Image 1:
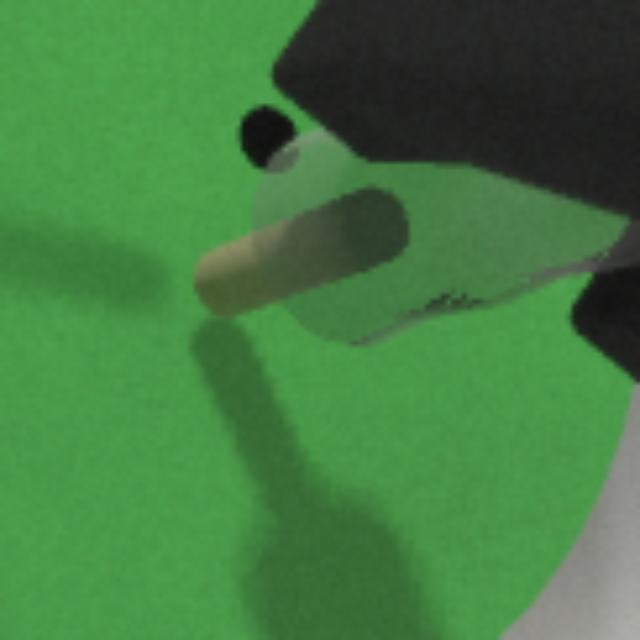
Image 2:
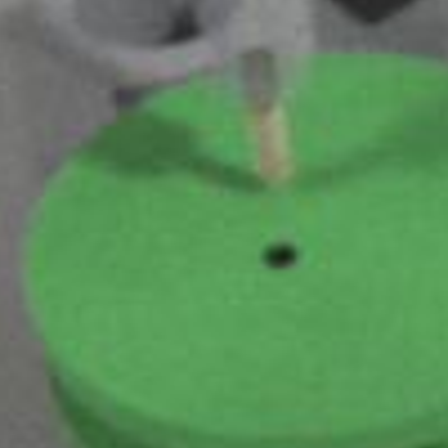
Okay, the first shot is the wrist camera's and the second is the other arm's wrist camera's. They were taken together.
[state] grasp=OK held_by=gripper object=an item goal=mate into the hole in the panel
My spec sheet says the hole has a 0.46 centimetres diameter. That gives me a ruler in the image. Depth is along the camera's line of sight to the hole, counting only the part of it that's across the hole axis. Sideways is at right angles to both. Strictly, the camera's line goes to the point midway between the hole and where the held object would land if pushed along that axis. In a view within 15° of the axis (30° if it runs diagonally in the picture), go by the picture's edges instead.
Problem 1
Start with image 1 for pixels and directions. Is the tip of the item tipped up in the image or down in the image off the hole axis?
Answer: up

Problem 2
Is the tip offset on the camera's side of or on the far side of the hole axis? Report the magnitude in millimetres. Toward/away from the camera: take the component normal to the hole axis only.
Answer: 10.2 mm to the camera's side

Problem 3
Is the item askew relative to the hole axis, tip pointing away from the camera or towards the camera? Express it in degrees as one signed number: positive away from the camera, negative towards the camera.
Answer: +1
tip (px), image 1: [223, 283]
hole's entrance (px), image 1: [269, 139]
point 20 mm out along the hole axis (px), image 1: [440, 47]
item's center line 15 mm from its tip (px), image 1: [350, 235]
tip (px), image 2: [274, 172]
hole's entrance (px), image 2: [280, 256]
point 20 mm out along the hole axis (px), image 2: [261, 129]
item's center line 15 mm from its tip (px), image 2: [259, 74]
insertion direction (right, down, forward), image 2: [0.04, 0.74, 0.67]
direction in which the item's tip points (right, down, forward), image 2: [0.05, 0.76, 0.65]
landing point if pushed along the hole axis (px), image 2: [277, 192]
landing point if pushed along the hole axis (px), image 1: [197, 295]
